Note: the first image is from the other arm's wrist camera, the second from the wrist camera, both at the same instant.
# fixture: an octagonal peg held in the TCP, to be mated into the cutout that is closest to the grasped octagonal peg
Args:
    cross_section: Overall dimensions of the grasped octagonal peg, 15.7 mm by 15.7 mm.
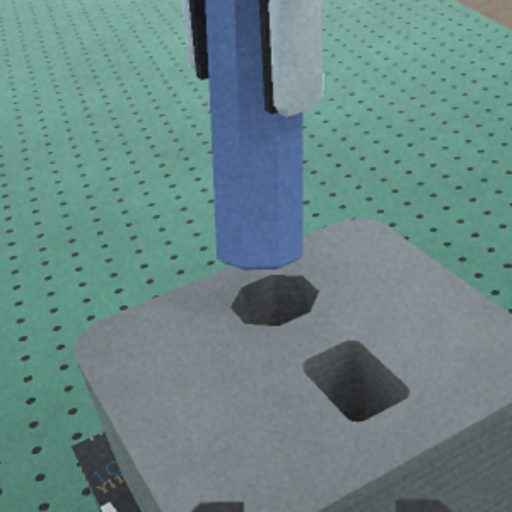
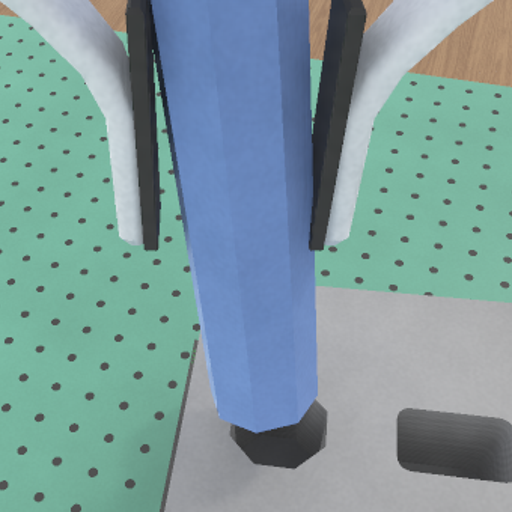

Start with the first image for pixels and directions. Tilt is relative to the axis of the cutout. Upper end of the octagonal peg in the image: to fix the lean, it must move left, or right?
left
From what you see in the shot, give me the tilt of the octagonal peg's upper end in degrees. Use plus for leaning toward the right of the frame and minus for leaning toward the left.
10°
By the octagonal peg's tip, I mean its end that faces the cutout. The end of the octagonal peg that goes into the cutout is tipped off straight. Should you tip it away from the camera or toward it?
away
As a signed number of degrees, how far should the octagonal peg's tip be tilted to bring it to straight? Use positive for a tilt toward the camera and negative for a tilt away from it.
-11°
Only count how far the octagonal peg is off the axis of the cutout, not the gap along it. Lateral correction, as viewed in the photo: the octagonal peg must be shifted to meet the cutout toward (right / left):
Right
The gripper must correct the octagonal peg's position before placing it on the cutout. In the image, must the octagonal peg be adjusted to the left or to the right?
To the right
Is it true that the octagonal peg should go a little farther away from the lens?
No
